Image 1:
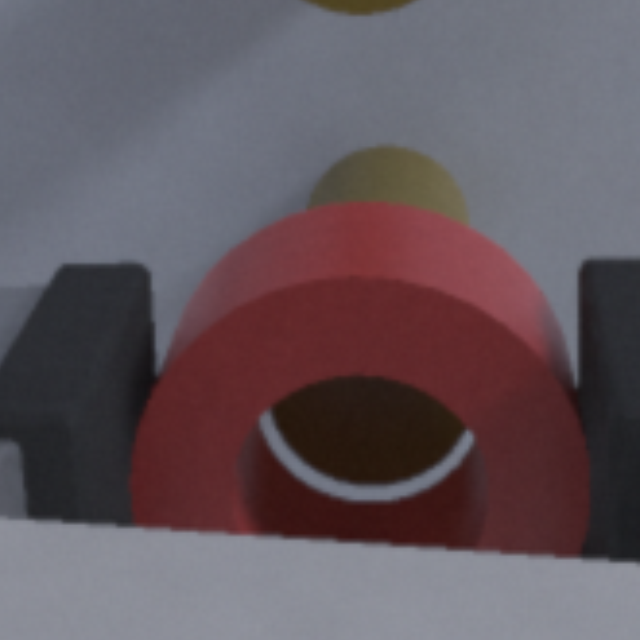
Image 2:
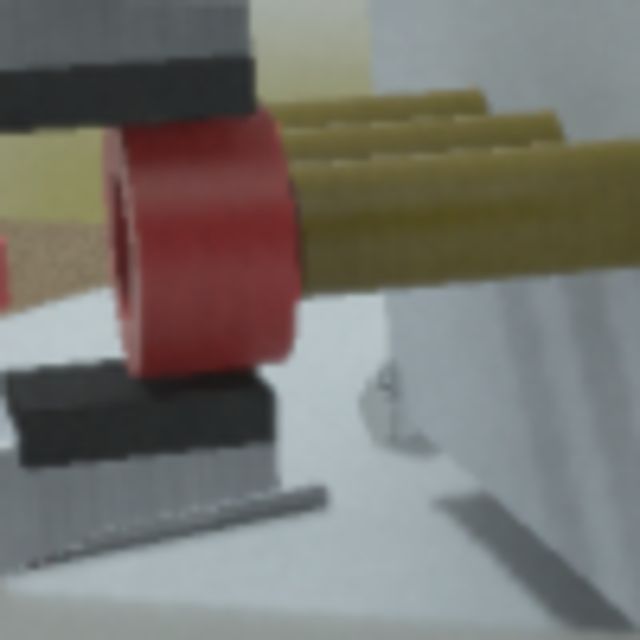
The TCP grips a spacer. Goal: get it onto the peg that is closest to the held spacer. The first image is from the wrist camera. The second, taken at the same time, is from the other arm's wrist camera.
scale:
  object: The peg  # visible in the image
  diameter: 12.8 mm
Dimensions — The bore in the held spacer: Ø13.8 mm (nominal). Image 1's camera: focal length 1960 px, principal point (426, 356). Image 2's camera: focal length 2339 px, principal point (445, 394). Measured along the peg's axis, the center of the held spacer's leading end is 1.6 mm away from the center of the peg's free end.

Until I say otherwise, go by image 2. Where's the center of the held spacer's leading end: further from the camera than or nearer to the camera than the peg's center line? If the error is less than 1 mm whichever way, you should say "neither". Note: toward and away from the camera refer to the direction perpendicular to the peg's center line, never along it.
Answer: neither
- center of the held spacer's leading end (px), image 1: (369, 396)
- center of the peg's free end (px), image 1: (370, 391)
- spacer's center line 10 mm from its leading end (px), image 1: (363, 462)
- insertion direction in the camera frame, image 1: [0.01, -0.35, 0.94]
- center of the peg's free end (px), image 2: (289, 233)
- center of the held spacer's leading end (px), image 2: (273, 234)
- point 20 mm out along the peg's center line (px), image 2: (78, 251)
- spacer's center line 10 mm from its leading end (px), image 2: (168, 243)
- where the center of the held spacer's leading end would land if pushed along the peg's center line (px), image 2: (289, 232)
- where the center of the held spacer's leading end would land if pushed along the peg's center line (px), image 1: (370, 387)
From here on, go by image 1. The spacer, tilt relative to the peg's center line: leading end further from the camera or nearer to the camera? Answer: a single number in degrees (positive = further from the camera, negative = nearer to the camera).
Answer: 0
